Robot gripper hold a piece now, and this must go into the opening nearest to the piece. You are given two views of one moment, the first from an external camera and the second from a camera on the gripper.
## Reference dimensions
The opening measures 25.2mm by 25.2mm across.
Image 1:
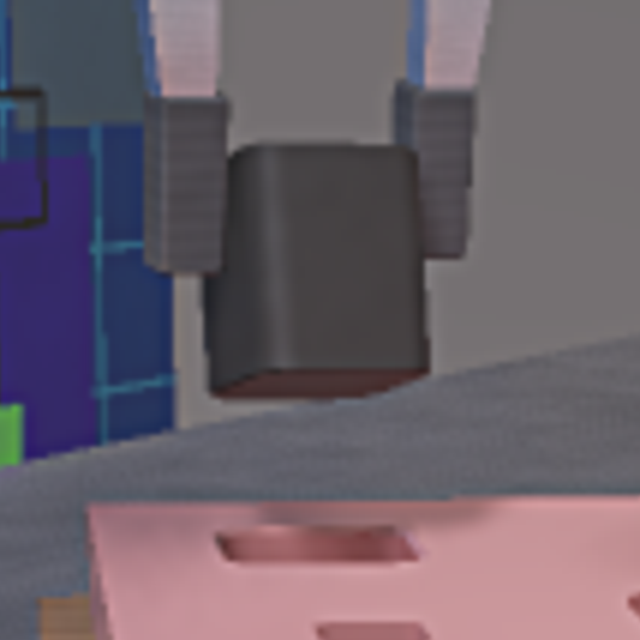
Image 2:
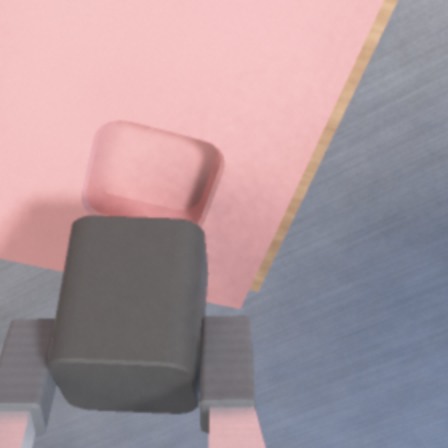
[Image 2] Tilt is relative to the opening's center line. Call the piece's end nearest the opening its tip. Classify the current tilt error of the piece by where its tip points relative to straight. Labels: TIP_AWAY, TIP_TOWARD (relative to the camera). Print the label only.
TIP_TOWARD

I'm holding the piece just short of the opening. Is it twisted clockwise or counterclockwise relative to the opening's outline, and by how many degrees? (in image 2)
Counterclockwise, 17 degrees.

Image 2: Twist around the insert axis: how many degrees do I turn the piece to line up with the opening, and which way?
17°, clockwise

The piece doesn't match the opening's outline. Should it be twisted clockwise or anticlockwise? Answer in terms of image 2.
clockwise
